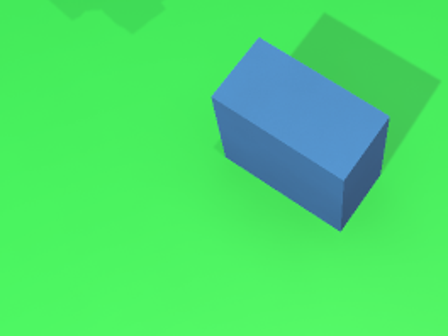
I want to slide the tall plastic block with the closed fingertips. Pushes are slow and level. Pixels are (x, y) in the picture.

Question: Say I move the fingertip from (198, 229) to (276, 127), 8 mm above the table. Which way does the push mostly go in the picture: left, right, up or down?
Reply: up

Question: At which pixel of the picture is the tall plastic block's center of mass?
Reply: (301, 138)

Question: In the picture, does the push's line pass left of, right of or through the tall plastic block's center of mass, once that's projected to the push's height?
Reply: Left of it

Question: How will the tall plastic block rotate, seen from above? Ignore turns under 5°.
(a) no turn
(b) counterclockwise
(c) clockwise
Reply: c
